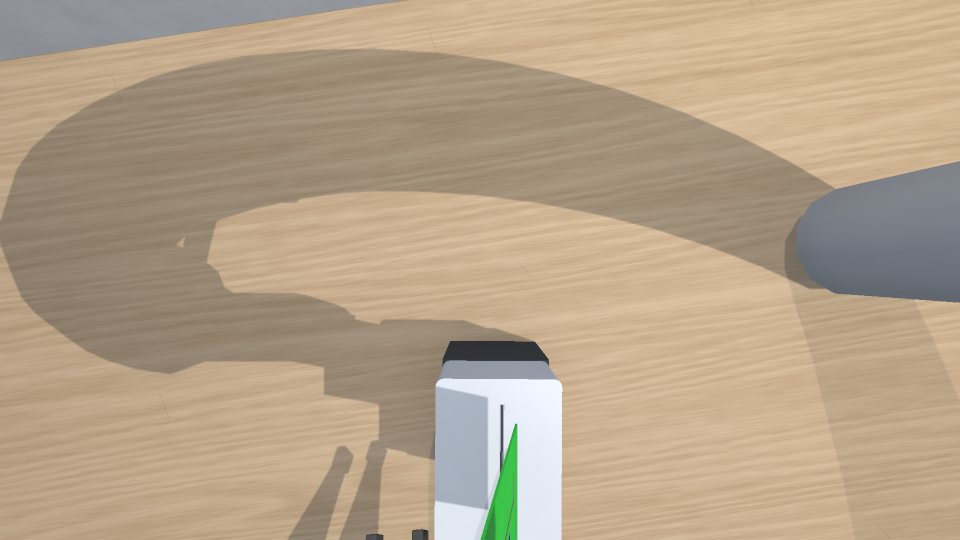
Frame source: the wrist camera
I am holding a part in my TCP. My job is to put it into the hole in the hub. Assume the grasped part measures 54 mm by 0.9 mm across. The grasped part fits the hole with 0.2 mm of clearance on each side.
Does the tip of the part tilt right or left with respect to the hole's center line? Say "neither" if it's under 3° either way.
Right
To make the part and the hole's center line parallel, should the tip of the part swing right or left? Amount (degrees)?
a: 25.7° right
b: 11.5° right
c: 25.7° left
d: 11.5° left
d
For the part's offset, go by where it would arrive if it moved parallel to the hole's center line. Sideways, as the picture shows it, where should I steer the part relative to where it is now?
Further left
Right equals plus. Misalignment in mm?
5.1 mm
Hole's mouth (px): x=501, y=461
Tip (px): x=516, y=486
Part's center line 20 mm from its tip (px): x=510, y=514
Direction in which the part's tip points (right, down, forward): [0.20, 0.00, 0.98]
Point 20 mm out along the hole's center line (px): x=503, y=483
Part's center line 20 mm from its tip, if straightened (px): x=521, y=515
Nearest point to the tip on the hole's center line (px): x=504, y=487
